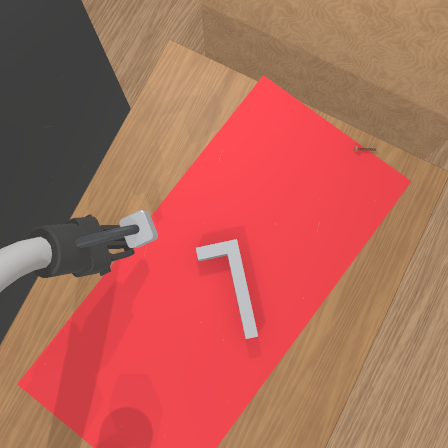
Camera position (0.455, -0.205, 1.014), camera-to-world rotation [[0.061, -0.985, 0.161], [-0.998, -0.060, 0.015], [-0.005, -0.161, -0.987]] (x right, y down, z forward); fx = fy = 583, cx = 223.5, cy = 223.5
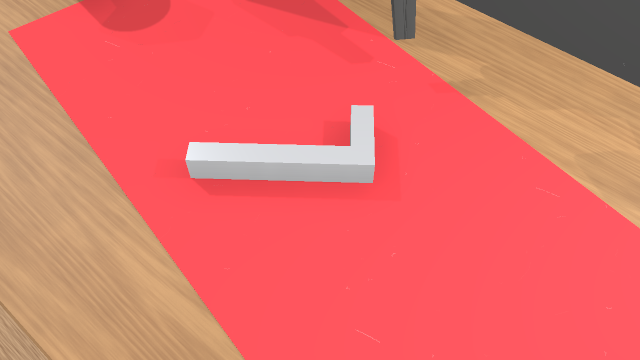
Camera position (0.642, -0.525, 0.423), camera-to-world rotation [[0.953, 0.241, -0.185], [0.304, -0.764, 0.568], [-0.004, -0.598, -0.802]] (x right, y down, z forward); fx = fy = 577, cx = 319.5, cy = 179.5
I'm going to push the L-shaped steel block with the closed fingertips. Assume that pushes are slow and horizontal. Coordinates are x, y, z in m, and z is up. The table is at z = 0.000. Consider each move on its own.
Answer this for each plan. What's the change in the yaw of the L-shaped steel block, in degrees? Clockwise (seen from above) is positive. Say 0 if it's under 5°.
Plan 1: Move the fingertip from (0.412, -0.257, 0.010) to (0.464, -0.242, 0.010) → 0
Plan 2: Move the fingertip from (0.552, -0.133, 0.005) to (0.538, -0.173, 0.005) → 0
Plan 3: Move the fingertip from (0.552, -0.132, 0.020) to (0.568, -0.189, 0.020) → 21
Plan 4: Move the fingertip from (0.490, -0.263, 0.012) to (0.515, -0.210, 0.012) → 20
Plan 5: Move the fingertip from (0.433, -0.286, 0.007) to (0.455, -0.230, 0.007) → 22
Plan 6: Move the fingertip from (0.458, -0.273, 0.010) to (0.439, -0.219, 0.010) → 25
